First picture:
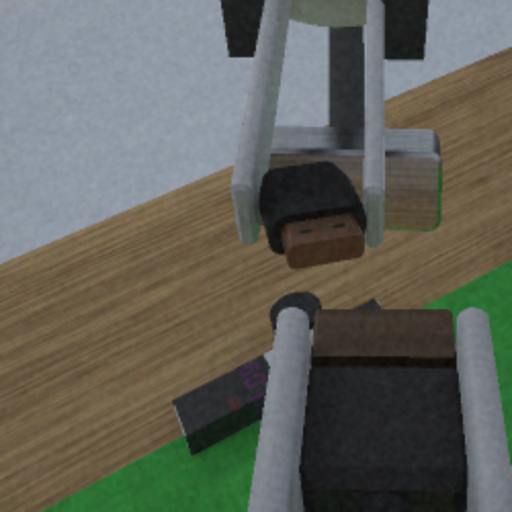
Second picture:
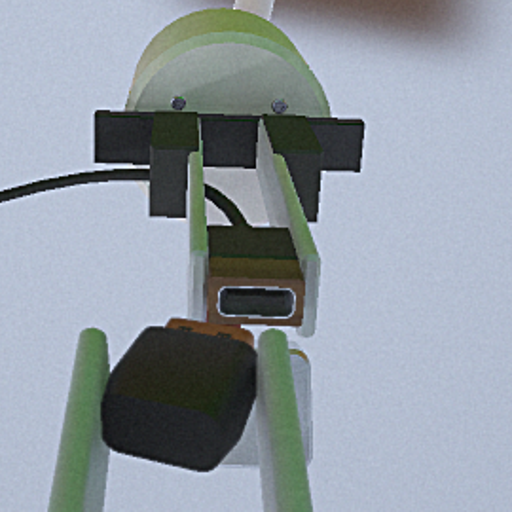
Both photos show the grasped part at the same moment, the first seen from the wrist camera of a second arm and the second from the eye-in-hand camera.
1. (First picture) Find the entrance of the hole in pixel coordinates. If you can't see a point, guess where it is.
(384, 335)
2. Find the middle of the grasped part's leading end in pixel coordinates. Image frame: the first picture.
(327, 251)
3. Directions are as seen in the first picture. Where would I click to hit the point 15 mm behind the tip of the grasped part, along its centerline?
(309, 206)
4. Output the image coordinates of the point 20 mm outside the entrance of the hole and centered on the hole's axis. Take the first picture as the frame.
(384, 236)
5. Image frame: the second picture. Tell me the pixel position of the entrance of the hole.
(256, 302)
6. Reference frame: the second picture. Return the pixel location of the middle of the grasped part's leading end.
(210, 339)
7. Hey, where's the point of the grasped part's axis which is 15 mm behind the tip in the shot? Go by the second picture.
(181, 390)
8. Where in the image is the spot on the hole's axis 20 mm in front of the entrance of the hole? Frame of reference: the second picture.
(267, 368)
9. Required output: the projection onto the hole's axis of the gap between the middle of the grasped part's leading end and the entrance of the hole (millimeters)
27
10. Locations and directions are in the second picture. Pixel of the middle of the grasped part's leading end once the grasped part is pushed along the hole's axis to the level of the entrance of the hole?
(205, 252)
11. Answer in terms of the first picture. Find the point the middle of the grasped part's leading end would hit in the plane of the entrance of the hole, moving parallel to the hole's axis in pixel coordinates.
(314, 384)
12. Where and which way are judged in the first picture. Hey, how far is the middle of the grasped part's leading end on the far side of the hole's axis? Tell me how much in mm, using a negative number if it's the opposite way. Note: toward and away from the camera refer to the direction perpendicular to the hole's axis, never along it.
11
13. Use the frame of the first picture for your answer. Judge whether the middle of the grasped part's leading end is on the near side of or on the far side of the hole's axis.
far side
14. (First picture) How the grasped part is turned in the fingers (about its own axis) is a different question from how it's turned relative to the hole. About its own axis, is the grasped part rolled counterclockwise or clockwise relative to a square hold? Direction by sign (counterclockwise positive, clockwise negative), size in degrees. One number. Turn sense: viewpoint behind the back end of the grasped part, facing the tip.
-1.0
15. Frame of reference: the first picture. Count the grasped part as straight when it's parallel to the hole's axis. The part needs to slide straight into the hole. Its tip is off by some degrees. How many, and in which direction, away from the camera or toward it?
8.2 degrees, toward the camera.
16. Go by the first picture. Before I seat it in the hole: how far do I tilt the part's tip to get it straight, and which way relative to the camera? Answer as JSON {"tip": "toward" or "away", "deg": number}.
{"tip": "away", "deg": 8.2}
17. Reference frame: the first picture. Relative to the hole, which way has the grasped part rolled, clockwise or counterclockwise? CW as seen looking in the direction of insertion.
counterclockwise
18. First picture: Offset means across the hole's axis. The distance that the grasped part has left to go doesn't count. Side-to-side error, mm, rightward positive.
-10 mm
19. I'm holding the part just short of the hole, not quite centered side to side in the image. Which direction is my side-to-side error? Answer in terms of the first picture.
Leftward.
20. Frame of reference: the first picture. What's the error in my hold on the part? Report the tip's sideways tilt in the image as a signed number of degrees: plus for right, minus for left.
17.1°
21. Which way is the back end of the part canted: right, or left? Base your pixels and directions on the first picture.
It's canted left.
